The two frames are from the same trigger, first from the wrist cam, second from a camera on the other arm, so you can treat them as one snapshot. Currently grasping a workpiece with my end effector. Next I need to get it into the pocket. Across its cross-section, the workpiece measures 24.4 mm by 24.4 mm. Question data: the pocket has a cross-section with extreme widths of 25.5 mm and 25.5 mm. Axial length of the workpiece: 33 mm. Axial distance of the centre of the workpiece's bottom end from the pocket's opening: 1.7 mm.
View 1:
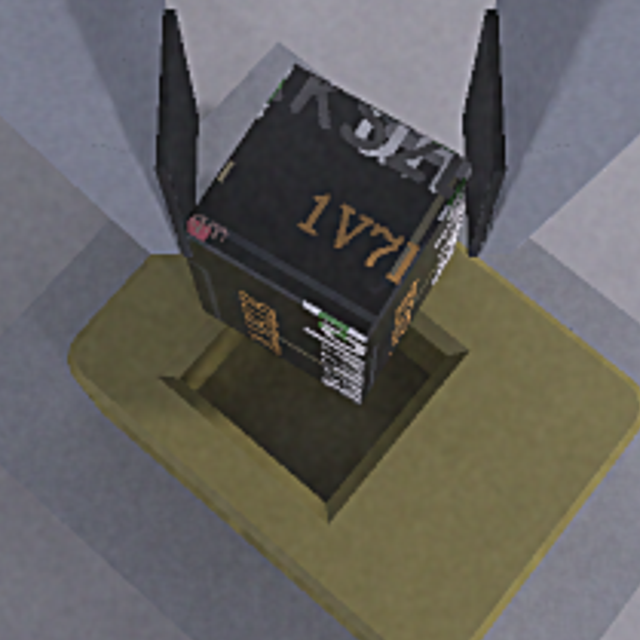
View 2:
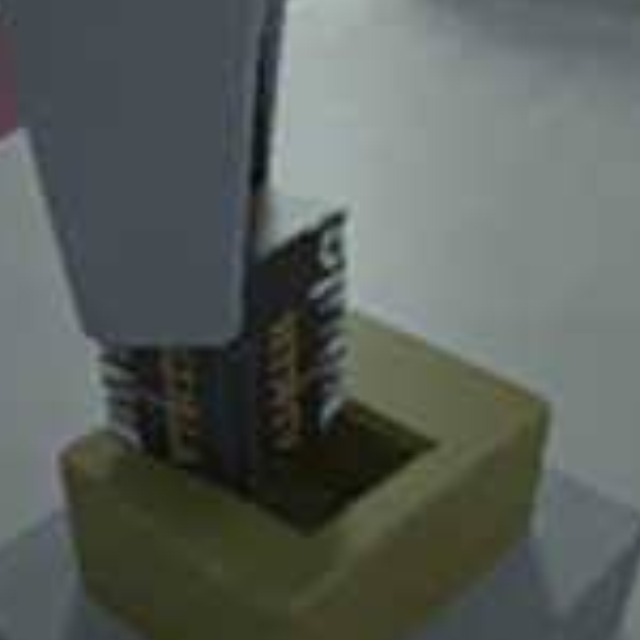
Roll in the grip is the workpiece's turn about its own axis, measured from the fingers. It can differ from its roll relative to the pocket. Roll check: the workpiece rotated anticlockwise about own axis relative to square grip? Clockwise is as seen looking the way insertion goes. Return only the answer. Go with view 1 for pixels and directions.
no
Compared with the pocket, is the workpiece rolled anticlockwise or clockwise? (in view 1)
anticlockwise
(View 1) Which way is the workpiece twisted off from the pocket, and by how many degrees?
Counterclockwise, 9°
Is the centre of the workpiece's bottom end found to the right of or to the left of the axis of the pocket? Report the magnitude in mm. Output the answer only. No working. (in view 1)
right, 1.9 mm
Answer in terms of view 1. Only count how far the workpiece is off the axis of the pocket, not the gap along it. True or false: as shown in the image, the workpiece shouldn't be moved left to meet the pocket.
False
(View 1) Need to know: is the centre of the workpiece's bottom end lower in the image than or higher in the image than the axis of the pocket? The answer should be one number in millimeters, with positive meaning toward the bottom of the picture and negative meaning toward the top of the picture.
-10.7
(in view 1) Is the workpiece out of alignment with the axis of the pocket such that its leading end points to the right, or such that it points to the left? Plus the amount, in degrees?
right, 1°
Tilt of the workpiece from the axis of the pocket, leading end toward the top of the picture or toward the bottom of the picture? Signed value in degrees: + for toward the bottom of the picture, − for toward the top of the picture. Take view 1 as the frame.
+2
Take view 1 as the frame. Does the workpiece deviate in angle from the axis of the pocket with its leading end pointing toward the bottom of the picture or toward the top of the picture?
down
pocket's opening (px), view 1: (314, 363)
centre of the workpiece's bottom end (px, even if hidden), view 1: (329, 282)
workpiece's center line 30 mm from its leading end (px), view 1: (328, 205)
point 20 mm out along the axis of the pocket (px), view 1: (316, 329)
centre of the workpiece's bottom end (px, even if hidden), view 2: (228, 425)
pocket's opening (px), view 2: (300, 445)
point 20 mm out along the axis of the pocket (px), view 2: (303, 324)
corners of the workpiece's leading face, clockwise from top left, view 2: (115, 439), (215, 364), (340, 411), (244, 497)
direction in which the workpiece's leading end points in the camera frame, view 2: [-0.05, 0.79, 0.62]
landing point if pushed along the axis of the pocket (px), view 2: (229, 434)
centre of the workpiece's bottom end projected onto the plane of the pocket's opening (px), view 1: (328, 285)
